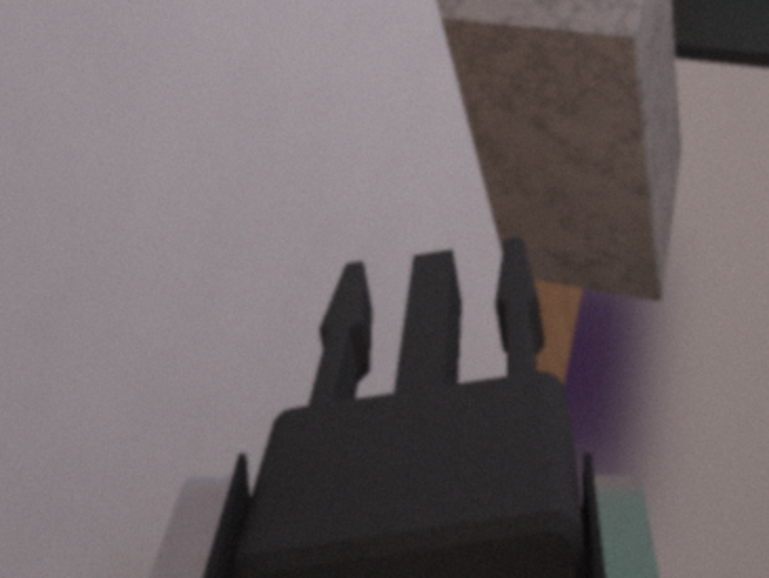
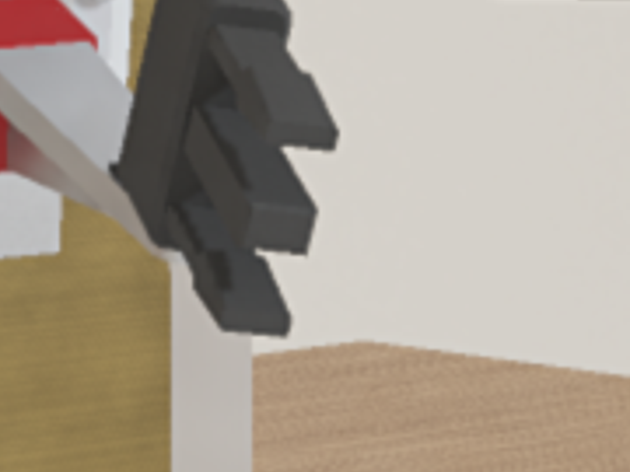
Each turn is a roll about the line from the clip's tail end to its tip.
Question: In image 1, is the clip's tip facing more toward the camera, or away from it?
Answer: Away
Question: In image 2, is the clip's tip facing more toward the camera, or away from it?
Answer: Toward
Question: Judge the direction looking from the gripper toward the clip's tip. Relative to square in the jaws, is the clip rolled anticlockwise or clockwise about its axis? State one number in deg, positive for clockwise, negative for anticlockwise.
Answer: -9.1
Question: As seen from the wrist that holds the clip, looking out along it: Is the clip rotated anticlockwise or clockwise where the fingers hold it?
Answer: Anticlockwise
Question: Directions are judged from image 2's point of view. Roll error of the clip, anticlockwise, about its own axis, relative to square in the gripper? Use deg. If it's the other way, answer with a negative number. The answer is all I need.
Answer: -9.1
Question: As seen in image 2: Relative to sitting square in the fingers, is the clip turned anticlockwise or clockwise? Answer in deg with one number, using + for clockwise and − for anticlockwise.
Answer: 9.1
